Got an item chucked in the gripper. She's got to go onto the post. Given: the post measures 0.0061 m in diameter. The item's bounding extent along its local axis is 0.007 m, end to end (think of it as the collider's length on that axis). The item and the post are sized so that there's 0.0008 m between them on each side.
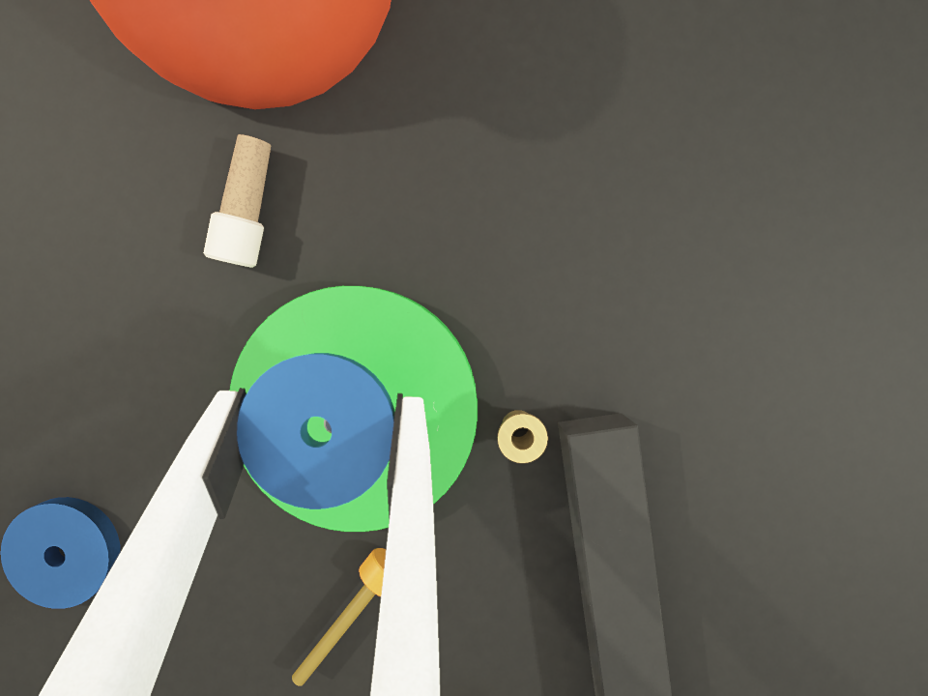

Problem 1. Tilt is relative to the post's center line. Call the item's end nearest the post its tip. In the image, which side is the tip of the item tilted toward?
Left
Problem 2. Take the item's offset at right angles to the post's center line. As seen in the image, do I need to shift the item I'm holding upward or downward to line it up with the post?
downward
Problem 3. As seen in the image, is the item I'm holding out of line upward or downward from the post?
upward
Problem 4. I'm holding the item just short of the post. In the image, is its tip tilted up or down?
Down
